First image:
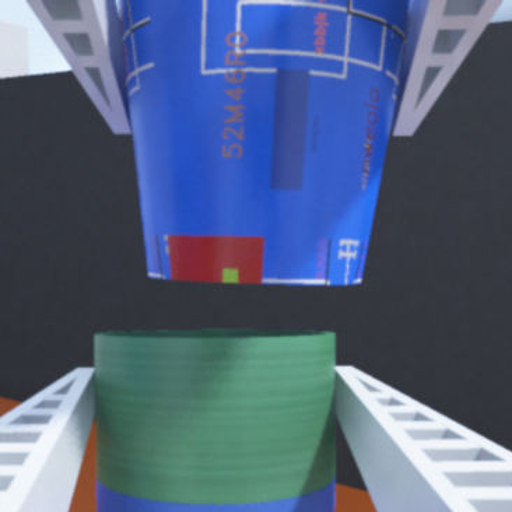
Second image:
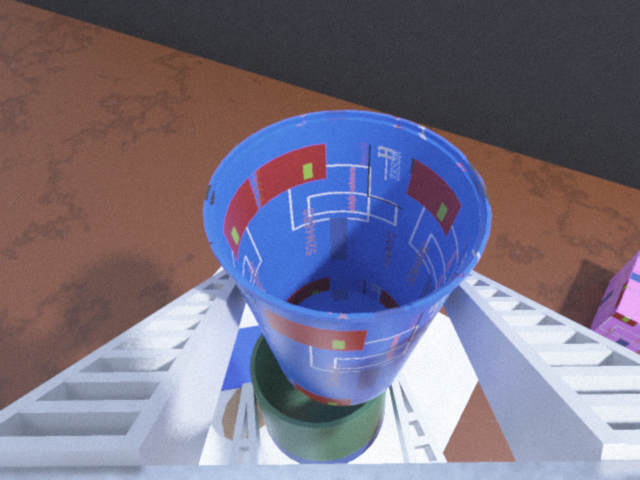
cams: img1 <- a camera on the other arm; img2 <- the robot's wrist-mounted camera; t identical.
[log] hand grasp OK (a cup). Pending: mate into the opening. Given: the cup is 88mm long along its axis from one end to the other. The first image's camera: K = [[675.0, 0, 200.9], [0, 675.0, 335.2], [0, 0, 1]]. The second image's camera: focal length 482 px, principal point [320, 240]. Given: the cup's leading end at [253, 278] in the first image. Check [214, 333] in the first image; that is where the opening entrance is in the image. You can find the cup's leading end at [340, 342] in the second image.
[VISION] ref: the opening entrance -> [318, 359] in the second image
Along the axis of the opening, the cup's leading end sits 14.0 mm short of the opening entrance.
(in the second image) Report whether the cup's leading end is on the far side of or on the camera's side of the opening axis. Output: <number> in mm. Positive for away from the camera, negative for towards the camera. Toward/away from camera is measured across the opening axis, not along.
-1.0

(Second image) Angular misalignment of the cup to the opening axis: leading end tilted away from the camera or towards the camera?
away

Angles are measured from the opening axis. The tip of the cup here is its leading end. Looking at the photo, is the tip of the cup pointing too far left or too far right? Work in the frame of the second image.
It's pointing too far left.
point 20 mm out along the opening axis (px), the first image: [214, 256]
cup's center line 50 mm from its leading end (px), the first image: [260, 77]
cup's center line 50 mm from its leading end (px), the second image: [343, 273]
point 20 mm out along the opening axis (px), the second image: [315, 334]
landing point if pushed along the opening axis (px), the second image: [341, 359]
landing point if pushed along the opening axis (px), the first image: [253, 333]

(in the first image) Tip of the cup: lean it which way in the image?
Right
